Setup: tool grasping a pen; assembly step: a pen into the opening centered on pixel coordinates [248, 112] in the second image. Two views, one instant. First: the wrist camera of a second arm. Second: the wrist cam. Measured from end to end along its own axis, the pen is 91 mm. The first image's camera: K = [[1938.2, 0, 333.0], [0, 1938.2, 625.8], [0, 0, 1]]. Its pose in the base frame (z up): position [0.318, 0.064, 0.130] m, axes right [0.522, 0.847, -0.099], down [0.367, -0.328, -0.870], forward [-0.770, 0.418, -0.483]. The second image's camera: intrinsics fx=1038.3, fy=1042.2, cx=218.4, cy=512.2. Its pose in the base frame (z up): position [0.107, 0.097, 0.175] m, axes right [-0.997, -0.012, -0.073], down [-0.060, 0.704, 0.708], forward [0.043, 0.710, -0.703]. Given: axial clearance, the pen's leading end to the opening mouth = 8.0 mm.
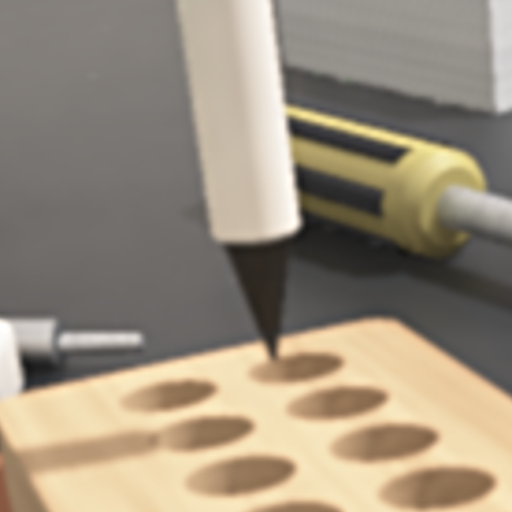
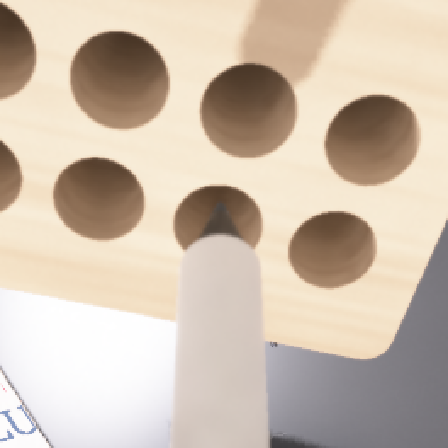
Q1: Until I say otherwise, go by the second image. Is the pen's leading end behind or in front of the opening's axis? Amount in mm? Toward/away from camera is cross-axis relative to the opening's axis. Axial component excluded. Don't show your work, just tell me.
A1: behind, 9 mm
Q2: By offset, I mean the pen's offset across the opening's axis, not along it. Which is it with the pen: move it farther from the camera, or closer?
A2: Move it closer to the camera, 9 mm.
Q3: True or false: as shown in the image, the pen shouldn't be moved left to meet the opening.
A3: True
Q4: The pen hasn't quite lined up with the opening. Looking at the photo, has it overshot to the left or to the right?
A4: It has overshot to the left.
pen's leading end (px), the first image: [273, 358]
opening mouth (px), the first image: [202, 433]
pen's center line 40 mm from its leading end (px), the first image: [227, 30]
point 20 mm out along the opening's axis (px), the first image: [177, 278]
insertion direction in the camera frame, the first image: [0.12, 0.90, 0.42]
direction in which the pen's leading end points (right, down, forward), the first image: [0.12, 0.90, 0.42]
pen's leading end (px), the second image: [220, 205]
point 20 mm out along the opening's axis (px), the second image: [251, 185]
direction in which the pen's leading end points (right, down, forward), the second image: [0.00, -0.72, 0.69]
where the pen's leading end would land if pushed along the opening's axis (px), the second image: [220, 176]
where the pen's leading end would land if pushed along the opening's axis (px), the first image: [282, 419]
